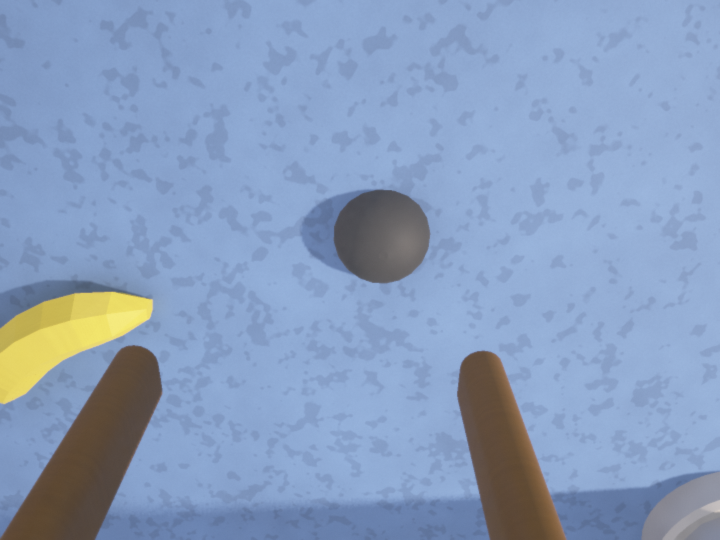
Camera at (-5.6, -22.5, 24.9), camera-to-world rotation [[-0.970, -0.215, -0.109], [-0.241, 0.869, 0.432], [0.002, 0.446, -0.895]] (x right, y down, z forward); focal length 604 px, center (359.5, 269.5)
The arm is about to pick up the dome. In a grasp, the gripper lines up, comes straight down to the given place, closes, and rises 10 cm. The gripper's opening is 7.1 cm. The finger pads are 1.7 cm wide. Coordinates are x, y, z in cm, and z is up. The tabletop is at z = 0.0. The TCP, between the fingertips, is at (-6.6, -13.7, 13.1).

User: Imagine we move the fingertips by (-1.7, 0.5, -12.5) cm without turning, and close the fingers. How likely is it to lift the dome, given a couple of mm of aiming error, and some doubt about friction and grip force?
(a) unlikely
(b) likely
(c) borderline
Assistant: c
